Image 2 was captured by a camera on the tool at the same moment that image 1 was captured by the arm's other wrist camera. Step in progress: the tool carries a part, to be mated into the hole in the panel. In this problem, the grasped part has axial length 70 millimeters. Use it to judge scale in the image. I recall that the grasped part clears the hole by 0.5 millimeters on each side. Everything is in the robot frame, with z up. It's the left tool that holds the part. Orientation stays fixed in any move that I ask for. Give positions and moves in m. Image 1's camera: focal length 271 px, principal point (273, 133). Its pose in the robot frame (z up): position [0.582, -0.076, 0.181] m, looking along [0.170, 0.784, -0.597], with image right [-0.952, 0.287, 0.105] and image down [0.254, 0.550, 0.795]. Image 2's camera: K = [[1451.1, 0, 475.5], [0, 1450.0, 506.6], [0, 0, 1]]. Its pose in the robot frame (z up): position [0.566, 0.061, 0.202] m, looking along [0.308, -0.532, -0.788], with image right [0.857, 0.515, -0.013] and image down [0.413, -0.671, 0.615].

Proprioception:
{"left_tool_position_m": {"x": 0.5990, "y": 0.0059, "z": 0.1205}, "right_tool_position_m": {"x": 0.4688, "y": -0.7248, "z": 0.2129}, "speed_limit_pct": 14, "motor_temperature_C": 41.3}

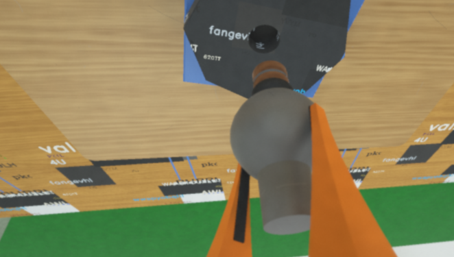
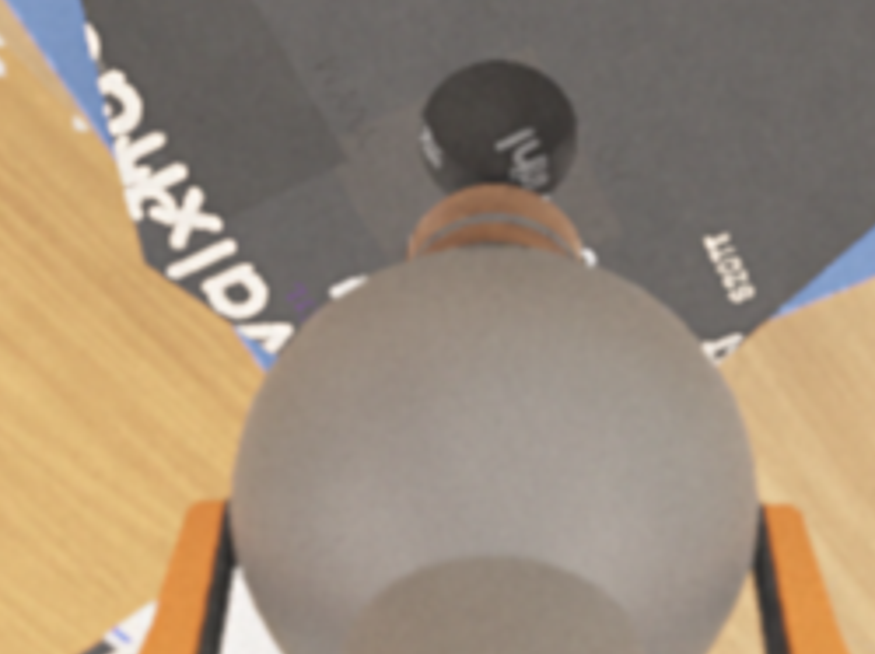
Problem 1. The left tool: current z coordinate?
0.1205 m
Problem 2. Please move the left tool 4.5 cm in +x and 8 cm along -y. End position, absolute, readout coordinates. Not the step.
{"x": 0.6440, "y": -0.0741, "z": 0.1205}
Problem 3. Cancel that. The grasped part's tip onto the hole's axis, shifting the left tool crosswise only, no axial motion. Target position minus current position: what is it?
{"x": 0.0002, "y": 0.0001, "z": 0.0000}
